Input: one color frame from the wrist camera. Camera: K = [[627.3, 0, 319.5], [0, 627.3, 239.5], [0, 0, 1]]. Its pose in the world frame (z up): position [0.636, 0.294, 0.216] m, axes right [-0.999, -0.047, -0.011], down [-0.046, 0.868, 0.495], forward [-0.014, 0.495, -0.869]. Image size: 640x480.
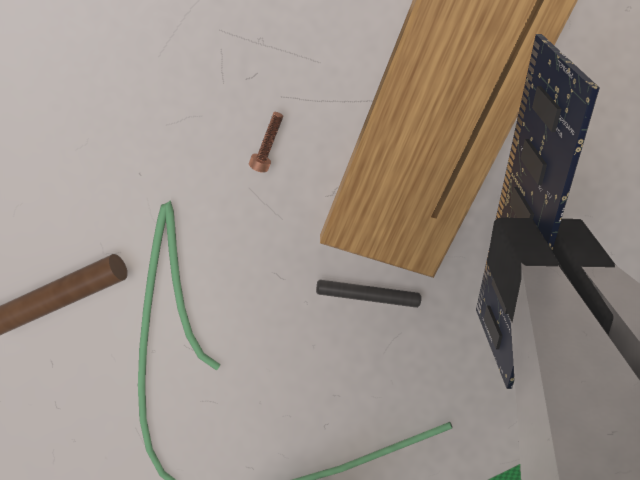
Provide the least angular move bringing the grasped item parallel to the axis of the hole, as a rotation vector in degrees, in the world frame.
[6, 5, 0]
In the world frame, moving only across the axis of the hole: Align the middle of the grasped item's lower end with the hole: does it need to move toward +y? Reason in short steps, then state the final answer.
Move to the right ≈ 4.3 mm, along [-1.00, -0.05, 0.00]
Move toward the bottom of the picture ≈ -10.4 mm, along [-0.05, 1.00, 0.00]
y: 4.3 × -0.05 + -10.4 × 1.0 = -10.6 mm
Final answer: no
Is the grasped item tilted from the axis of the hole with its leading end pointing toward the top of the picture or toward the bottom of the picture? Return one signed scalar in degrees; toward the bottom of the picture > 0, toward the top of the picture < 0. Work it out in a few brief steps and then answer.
Leading end at [503, 191]
10 mm back along its center line: [514, 211]
If it were straight, that would be at [512, 207]
The difference has a component of 3.7 px toward the bottom of the picture
At about 3.33 px/mm, that's 3.7 / 3.33 = 1.1 mm
Its back end leans asin(1.1 / 10) = 6° that way, so its leading end points toward the top of the picture
Final answer: -6
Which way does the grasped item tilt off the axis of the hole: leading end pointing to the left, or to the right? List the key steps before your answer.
Leading end at [503, 191]
10 mm back along its center line: [514, 211]
If it were straight, that would be at [512, 207]
The difference has a component of 2.7 px to the right
At about 3.69 px/mm, that's 2.7 / 3.69 = 0.7 mm
Its back end leans asin(0.7 / 10) = 4° that way, so its leading end points to the left
Final answer: left
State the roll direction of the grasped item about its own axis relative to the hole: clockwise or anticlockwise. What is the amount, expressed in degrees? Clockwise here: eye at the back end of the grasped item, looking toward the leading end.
anticlockwise, 18°
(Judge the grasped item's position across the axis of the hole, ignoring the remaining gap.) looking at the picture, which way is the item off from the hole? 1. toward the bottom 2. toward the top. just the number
1
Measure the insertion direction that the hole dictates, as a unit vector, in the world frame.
[0.00, 0.00, -1.00]
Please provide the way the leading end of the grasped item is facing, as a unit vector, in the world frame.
[0.08, -0.11, -0.99]
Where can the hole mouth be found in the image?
[488, 106]
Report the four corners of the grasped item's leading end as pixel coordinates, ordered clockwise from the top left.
[533, 42], [539, 42], [481, 304], [476, 304]
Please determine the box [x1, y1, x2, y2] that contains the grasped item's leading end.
[476, 42, 539, 304]
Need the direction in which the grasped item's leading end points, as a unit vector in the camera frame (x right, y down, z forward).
[-0.06, -0.59, 0.81]
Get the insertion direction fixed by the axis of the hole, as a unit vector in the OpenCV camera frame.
[0.01, -0.49, 0.87]
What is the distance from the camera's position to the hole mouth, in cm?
22.6 cm
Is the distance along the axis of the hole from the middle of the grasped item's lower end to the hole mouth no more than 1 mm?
no
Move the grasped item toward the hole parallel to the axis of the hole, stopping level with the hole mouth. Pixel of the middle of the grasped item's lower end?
[471, 135]
